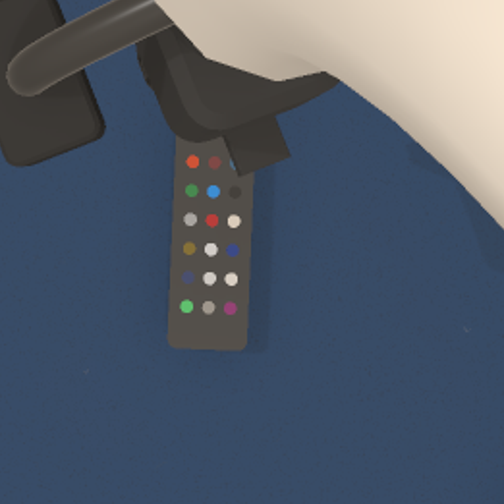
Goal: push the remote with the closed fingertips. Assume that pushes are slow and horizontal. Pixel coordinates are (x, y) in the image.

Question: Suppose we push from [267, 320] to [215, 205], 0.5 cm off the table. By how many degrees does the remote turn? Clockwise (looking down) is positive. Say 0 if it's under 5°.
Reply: 15
